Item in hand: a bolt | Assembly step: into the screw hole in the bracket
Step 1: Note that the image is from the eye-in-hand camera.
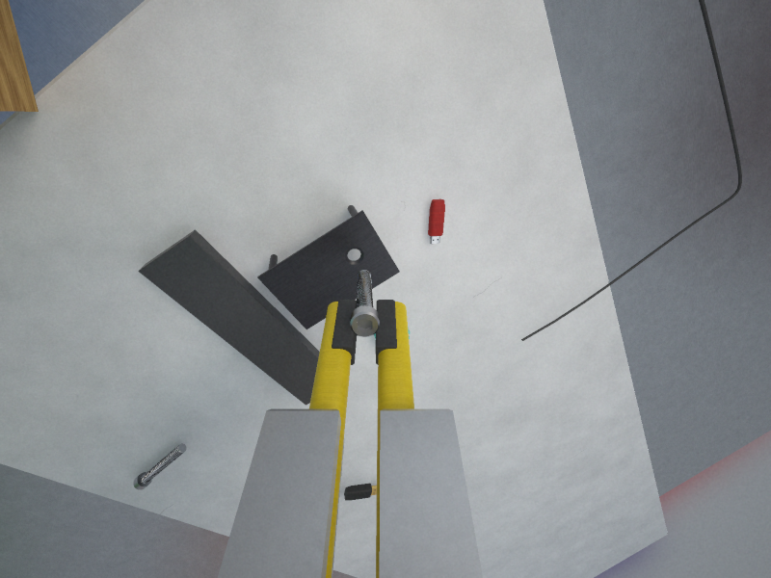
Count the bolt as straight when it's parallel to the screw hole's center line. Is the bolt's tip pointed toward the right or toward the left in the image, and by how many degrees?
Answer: Toward the right, 8°
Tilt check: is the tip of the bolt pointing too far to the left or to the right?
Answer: right
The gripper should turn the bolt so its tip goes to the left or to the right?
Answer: So the tip goes to the left.
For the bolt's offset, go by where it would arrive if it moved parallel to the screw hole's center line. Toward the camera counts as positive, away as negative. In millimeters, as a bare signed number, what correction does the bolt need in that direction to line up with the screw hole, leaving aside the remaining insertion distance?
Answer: 3.8
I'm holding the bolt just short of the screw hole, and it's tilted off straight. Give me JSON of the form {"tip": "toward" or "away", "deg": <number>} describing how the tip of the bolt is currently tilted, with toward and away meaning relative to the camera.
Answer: {"tip": "away", "deg": 9}
